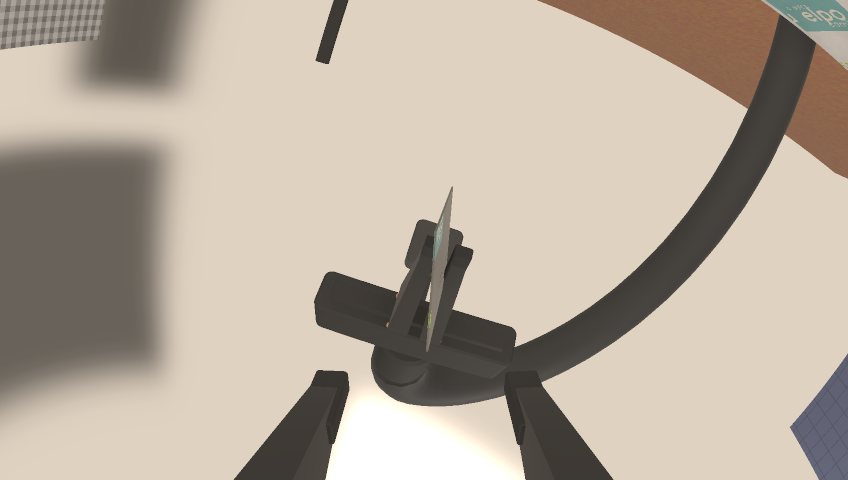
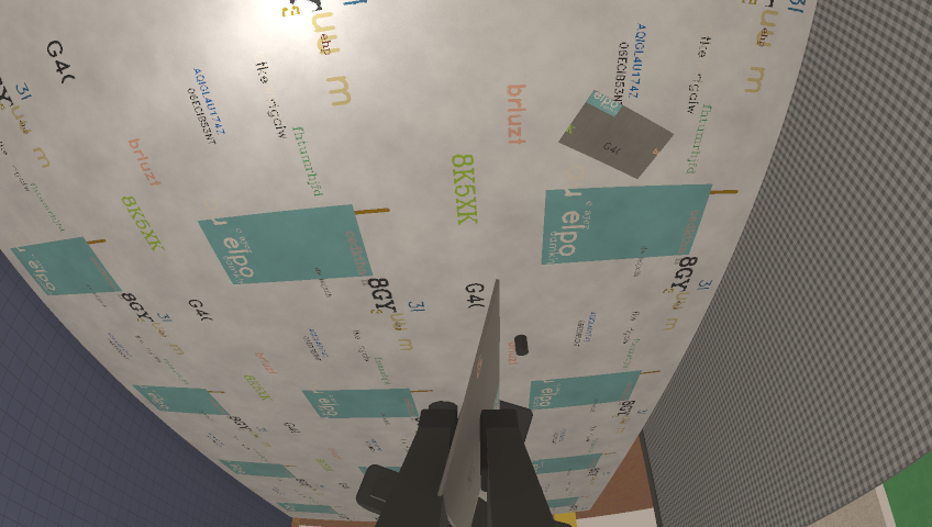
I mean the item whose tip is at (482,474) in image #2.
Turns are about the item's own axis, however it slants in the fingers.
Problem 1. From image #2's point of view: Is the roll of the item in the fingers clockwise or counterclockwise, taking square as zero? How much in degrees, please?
13 deg clockwise
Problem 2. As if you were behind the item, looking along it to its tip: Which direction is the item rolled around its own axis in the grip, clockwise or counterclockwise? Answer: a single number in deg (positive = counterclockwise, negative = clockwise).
-13
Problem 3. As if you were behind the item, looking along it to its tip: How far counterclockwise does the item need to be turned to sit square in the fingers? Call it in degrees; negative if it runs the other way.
13
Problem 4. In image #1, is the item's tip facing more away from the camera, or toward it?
toward
